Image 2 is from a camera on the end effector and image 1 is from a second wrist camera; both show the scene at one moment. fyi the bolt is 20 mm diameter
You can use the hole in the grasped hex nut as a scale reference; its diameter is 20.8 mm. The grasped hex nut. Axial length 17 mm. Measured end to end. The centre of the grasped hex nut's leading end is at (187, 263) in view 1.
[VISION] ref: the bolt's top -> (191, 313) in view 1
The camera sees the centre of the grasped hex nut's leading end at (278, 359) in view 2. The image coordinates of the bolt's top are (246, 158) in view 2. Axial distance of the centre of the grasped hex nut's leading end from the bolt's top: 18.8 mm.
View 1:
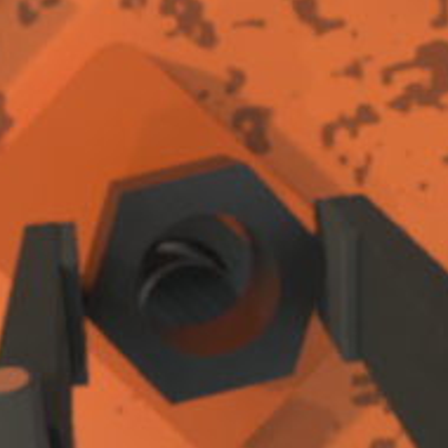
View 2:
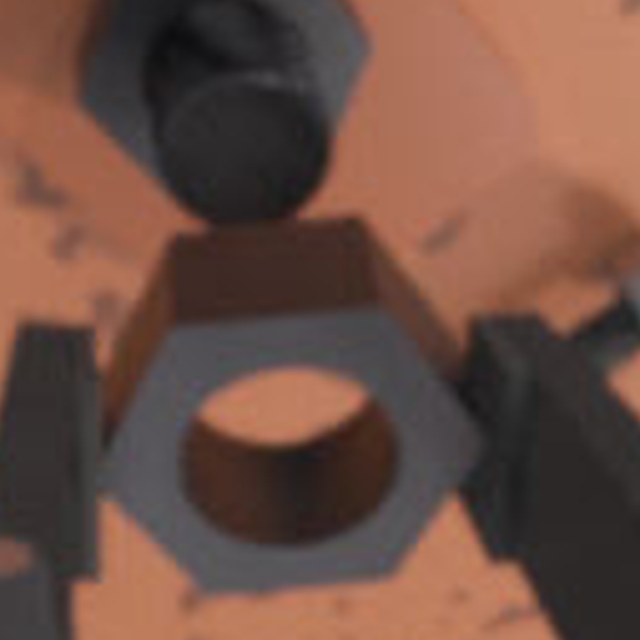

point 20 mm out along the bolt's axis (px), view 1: (206, 343)
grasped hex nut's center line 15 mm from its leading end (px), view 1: (205, 282)
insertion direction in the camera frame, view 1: [0.01, -0.09, 1.00]
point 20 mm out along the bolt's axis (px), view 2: (270, 253)
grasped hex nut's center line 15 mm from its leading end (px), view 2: (288, 450)
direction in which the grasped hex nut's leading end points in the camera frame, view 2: [0.05, -0.50, 0.86]
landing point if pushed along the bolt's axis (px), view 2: (257, 263)
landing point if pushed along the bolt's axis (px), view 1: (176, 243)

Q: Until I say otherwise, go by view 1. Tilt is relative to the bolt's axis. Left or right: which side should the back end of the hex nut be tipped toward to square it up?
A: Left

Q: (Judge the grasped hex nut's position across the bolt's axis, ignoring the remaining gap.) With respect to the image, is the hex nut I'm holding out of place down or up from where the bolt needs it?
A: up

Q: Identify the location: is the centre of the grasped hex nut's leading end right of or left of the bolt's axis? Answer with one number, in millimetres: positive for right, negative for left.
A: -3.0

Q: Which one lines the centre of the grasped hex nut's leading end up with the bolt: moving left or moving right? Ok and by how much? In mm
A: right, 3.0 mm
